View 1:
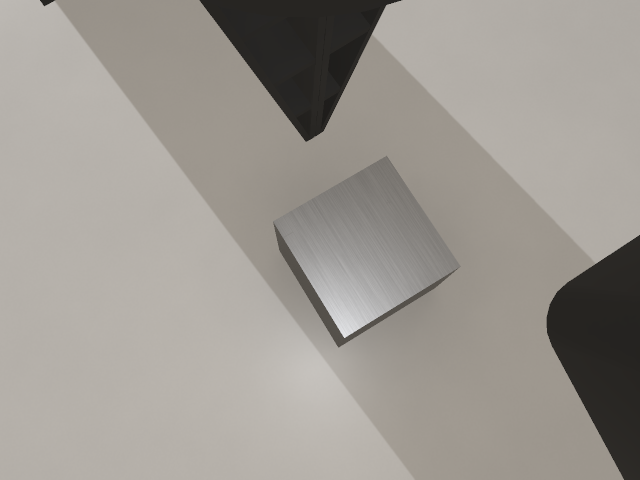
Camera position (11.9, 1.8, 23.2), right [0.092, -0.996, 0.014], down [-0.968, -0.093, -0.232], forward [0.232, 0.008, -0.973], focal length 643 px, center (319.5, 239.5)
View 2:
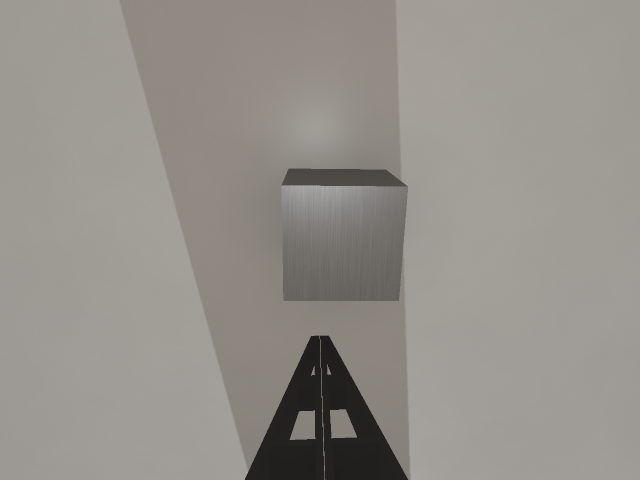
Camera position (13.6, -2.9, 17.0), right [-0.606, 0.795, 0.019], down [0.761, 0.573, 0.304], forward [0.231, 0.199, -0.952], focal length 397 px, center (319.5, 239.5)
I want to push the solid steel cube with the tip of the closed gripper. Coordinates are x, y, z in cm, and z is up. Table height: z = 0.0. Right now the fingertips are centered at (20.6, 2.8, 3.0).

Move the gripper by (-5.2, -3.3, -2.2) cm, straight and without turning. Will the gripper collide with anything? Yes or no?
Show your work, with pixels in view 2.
Path of the gripper's tip: (320, 346) to (331, 188)
Height above the table: 3.0 cm to 0.7 cm
After 2.2 cm, a finger hits the solid steel cube at (347, 300).
Answer: Yes

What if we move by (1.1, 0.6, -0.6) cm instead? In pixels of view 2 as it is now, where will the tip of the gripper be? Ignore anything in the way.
(315, 362)
